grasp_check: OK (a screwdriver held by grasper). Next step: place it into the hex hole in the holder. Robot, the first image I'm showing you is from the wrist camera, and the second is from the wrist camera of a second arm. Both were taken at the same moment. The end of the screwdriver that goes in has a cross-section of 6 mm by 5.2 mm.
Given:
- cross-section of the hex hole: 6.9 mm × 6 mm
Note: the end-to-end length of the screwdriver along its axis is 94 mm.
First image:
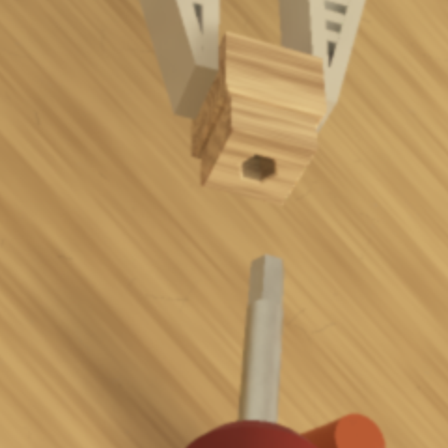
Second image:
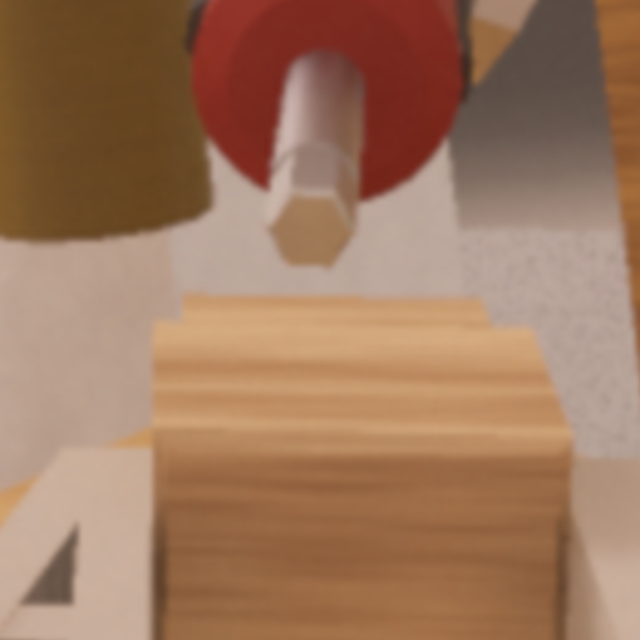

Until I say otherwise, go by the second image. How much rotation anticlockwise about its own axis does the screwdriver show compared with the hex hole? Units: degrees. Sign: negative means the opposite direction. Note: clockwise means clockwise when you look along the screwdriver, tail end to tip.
2
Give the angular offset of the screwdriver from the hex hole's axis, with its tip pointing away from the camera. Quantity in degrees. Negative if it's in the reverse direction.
-1
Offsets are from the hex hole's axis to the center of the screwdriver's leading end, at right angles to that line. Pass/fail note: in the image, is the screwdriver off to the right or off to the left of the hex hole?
Off to the right
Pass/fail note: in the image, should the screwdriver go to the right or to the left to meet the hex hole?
To the left
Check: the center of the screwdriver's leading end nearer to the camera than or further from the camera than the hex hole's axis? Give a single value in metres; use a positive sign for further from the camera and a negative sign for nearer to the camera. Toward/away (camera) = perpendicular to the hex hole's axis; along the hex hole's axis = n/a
-0.003
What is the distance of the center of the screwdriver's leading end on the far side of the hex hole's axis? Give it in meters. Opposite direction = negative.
-0.003
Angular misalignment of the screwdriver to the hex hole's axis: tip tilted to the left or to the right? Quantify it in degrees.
5° left
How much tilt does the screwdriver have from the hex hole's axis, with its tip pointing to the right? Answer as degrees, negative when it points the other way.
-5
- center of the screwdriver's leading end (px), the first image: (267,264)
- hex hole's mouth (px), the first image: (258,169)
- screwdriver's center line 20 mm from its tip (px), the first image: (261,361)
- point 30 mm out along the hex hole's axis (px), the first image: (262,300)
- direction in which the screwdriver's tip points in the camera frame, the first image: [0.13, -0.84, 0.53]
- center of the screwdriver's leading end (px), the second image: (310,229)
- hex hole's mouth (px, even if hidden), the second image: (328,426)
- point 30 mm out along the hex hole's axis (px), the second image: (302,253)
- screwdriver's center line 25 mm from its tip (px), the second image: (320,124)
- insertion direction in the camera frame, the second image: [-0.04, 0.16, -0.99]
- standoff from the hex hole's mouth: 0.025 m
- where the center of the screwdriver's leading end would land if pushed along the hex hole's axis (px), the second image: (333,370)
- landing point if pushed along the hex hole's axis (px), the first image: (264,156)
